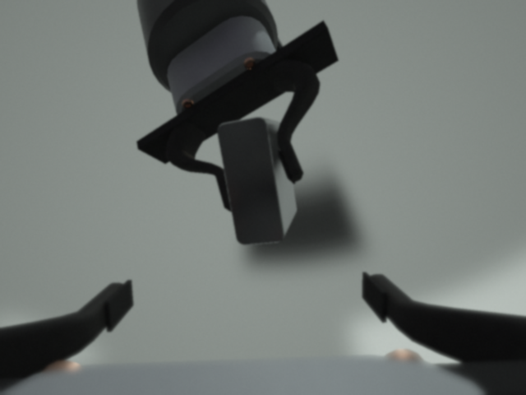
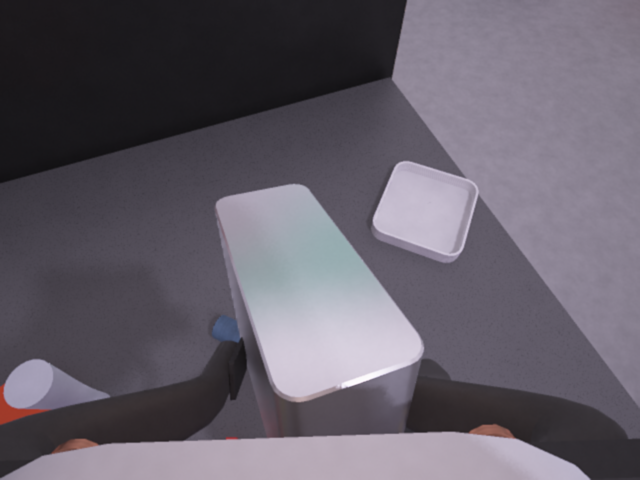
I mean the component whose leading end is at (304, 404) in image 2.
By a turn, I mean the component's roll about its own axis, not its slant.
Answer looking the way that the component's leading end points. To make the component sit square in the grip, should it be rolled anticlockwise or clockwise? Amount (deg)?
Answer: 18.9° clockwise

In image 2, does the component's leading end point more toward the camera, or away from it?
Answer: away
